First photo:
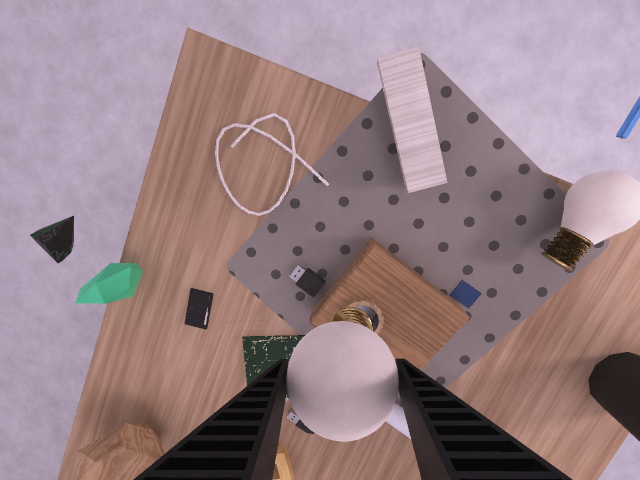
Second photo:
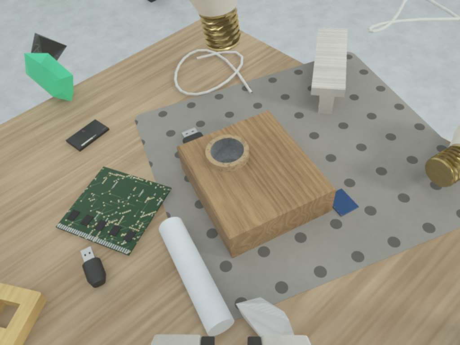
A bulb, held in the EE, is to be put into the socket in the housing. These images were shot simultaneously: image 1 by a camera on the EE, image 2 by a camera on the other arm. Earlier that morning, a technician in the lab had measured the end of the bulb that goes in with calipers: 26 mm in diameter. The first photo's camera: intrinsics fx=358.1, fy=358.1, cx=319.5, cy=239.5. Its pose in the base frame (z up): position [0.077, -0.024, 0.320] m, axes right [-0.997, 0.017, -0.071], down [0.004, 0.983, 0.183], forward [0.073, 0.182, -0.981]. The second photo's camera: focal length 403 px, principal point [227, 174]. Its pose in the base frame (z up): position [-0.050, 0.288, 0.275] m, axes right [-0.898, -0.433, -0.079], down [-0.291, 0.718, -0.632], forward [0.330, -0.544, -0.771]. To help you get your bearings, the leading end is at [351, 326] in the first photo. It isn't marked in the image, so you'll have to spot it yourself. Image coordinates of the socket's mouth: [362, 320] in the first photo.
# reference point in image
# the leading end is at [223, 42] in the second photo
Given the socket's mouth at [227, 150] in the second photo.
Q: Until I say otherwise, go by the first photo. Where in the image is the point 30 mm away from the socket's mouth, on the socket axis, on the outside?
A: [364, 336]
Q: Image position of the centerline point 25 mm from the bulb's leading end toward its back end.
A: [348, 345]
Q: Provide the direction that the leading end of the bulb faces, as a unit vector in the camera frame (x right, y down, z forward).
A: [0.16, -0.18, 0.97]
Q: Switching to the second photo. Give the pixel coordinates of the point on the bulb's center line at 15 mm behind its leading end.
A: [219, 22]
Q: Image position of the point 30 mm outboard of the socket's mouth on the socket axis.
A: [223, 122]
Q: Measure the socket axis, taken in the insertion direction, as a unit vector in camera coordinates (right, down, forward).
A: [0.08, 0.63, 0.77]
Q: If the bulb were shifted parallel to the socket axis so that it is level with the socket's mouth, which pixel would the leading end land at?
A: [231, 123]
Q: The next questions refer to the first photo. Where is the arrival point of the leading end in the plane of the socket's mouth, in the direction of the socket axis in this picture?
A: [350, 286]
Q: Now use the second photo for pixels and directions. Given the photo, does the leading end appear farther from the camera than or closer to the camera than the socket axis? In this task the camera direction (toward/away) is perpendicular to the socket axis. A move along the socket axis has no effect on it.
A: farther
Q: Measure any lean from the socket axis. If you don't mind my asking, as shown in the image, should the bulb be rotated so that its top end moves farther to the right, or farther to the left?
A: Its top end should move 4° farther to the right.
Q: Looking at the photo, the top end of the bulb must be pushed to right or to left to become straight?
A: right
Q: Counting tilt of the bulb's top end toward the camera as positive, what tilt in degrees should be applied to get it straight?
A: 3°
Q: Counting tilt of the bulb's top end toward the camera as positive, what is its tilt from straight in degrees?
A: -3°
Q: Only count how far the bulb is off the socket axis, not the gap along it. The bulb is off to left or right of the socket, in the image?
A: Right
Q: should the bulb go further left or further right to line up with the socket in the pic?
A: further left
